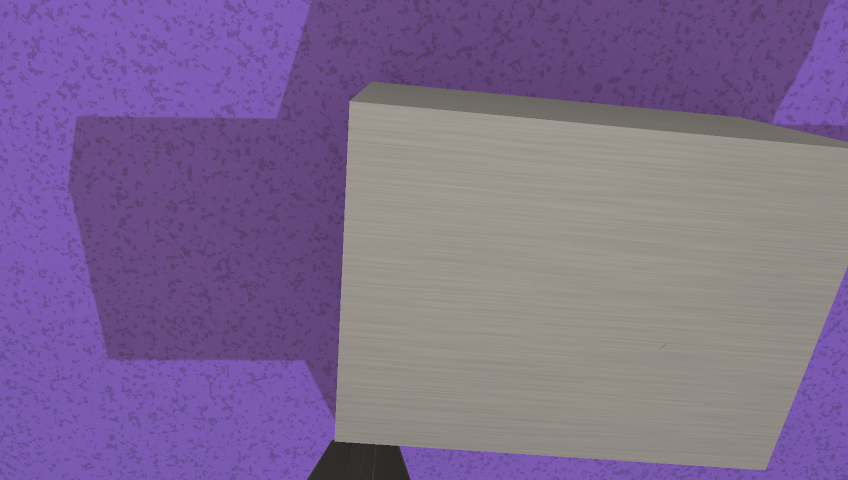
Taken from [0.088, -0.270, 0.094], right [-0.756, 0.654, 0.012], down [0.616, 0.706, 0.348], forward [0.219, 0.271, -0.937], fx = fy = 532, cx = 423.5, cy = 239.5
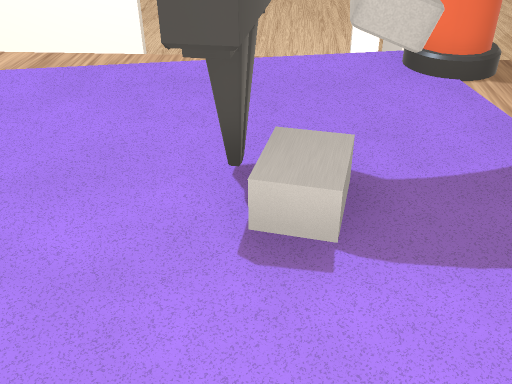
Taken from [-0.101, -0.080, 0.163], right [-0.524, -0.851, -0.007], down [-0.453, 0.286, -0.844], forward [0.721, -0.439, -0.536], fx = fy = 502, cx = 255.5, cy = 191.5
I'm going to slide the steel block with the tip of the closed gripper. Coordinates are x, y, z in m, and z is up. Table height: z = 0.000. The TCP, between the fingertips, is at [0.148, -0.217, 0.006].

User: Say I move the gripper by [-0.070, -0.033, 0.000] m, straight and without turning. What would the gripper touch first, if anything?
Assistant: The steel block

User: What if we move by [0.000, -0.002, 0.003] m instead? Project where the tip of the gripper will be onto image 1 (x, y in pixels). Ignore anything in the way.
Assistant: [357, 455]
